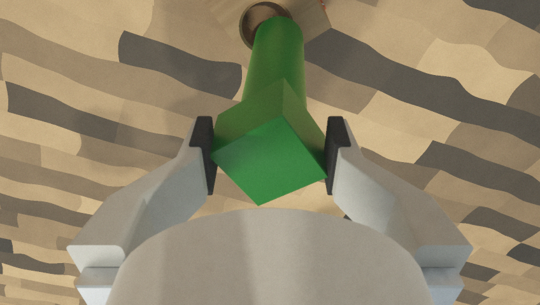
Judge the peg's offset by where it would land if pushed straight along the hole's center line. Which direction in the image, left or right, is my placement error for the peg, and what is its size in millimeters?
Right, 8.1 mm

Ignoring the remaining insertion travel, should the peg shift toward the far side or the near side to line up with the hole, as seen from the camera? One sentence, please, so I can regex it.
It should shift toward the near side.

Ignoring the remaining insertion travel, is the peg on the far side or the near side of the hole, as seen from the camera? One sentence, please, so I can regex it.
It is on the far side.

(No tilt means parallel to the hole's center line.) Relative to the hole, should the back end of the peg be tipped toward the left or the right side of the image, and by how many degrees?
Toward the right side, 3.1 degrees
